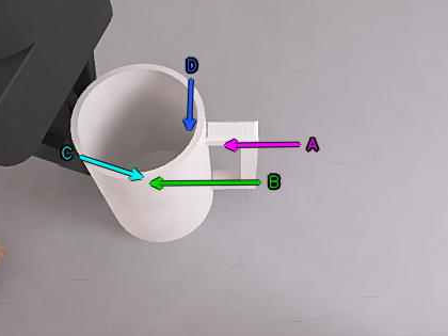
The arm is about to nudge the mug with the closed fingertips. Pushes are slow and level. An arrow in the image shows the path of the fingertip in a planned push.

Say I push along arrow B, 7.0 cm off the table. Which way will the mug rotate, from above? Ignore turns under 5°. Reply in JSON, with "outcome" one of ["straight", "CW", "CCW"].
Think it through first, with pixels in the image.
The push goes from (258, 182) to (152, 183).
In the image, it goes mostly left.
The center of mass is at (163, 165). Projected to the push's height, it's at (157, 143).
The push's line passes below the center of mass.
Pushing left, below the center of mass, turns it clockwise.
Answer: {"outcome": "CW"}
